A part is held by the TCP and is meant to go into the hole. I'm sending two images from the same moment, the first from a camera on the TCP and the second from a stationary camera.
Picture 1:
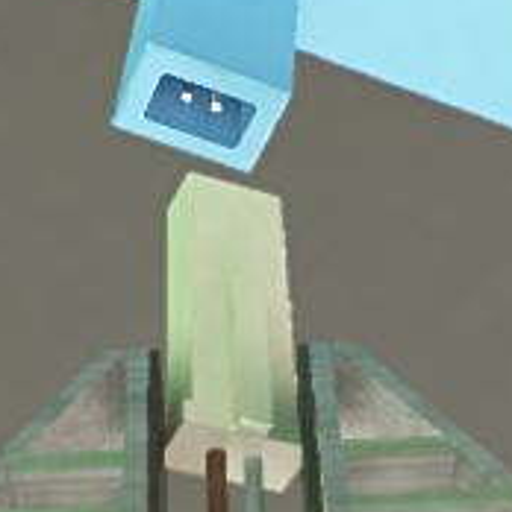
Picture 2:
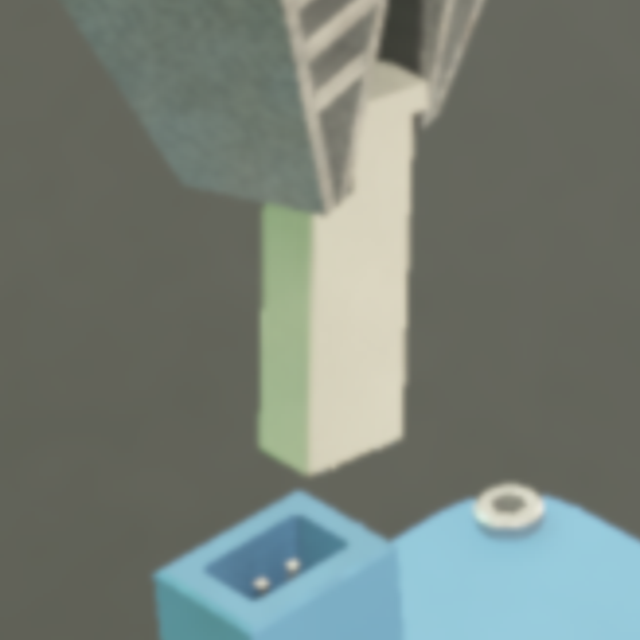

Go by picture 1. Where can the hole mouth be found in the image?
(200, 112)
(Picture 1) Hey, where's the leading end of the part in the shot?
(224, 203)
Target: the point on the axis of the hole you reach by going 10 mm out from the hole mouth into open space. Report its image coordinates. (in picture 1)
(189, 182)
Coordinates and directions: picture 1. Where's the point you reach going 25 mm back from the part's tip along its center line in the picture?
(233, 428)
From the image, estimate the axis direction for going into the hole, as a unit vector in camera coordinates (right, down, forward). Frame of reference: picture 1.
[0.06, -0.66, 0.75]
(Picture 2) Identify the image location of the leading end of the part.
(330, 444)
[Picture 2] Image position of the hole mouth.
(275, 556)
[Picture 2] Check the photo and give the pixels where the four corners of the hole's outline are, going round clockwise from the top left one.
(198, 569), (297, 511), (353, 544), (254, 603)
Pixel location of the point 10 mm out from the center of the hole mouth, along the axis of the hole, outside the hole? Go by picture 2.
(265, 439)
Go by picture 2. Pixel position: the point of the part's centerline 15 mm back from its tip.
(335, 253)
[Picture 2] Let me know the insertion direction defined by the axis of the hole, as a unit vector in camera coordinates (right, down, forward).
[0.07, 0.89, 0.45]
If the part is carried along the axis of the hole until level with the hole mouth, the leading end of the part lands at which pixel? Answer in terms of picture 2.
(338, 544)
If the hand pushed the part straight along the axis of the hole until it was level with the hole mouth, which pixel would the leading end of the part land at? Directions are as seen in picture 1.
(231, 142)
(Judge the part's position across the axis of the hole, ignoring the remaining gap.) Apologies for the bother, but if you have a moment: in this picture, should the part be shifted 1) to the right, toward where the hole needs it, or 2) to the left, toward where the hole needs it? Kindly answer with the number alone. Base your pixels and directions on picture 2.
2
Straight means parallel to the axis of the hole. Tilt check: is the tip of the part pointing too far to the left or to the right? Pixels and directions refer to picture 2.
left
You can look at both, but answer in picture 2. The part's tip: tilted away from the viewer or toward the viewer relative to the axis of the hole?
toward
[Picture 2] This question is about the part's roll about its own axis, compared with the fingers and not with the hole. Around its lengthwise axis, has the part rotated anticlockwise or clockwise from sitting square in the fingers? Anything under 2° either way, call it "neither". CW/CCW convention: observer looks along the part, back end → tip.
clockwise
